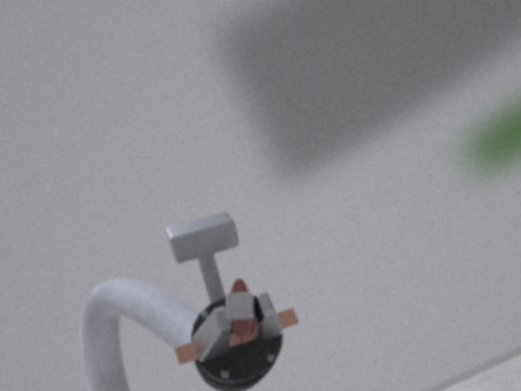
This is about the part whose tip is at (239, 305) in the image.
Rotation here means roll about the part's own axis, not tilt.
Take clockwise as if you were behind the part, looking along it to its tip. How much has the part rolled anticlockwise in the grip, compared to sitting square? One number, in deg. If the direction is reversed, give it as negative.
17
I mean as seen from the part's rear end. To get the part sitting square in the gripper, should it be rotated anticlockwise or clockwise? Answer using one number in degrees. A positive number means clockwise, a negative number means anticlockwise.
17
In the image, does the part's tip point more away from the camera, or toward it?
toward
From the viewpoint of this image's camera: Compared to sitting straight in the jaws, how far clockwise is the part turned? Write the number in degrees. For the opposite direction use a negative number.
17
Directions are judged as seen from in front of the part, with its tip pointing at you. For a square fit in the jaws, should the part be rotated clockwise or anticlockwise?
anticlockwise
